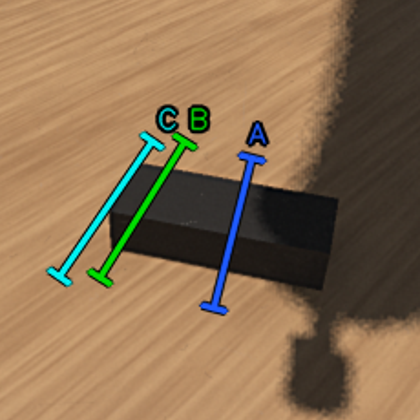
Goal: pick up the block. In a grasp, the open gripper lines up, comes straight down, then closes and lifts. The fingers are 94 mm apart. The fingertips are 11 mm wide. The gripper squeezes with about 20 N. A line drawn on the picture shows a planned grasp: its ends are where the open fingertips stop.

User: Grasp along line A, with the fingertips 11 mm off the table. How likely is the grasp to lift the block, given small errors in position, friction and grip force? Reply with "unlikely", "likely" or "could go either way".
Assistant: likely
